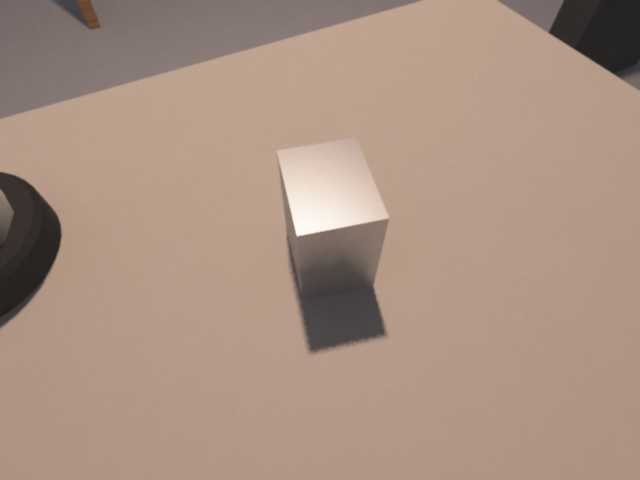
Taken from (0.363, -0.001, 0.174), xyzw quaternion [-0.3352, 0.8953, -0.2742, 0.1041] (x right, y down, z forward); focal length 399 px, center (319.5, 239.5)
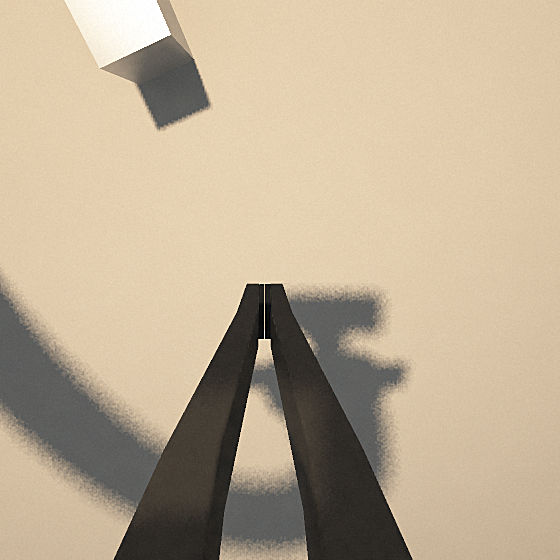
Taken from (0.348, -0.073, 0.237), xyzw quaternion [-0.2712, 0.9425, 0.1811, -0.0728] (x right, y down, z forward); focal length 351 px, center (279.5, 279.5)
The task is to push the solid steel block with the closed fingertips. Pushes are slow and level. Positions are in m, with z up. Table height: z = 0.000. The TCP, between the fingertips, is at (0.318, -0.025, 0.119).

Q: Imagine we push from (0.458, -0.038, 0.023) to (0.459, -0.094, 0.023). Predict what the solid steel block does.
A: It slides, and turns clockwise by about 35° (seen from above).
